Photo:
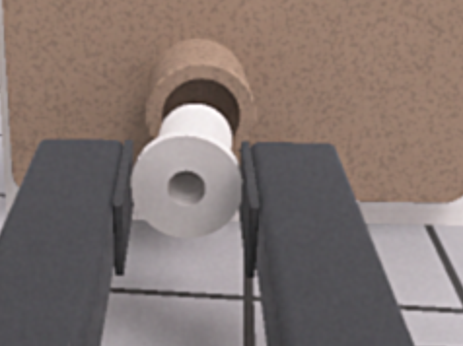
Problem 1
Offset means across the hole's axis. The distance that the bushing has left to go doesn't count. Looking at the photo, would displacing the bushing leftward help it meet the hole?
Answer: No
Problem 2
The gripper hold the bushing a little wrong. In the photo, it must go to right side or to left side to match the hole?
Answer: Right side
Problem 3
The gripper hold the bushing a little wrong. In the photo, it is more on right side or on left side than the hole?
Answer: Left side
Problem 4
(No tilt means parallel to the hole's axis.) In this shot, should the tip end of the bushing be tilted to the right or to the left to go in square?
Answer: It should be tilted to the left.
